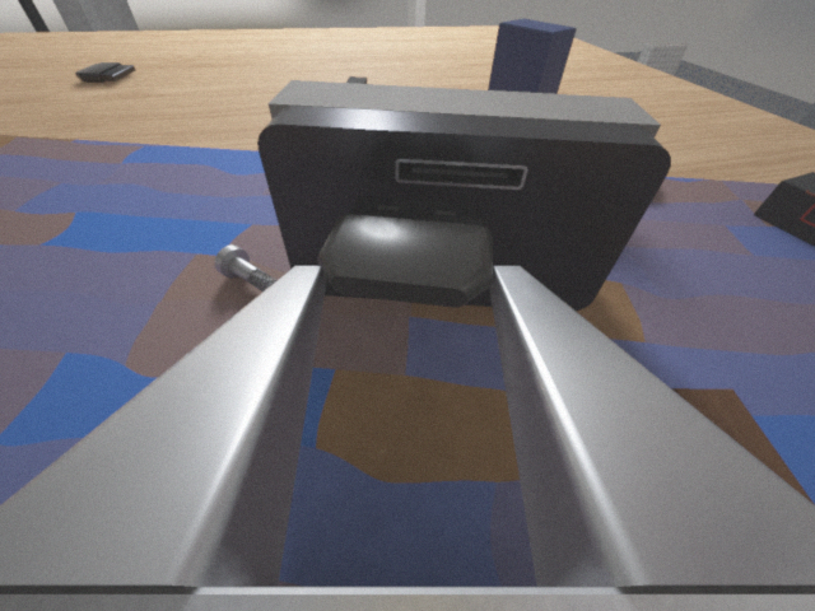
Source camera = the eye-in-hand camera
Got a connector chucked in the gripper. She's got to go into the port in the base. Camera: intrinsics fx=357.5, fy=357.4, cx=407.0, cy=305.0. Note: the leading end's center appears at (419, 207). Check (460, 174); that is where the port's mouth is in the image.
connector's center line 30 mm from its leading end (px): (398, 291)
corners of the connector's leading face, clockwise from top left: (358, 194), (483, 204), (480, 219), (360, 209)
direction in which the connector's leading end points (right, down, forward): [0.16, -0.72, 0.68]
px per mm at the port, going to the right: 4.0
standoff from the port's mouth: 8.4 mm
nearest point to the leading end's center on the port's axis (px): (461, 191)
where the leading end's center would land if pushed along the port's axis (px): (420, 189)
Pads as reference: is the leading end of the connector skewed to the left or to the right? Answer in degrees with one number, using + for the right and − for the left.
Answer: 9
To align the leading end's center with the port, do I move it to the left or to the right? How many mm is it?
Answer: right, 10.0 mm
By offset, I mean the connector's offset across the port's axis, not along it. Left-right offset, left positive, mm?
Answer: 10.0 mm
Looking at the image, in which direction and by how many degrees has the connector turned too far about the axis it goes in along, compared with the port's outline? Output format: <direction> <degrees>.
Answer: counterclockwise 2
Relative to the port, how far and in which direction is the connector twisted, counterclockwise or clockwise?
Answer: It's twisted 2° counterclockwise.
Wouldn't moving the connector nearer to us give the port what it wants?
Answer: Yes
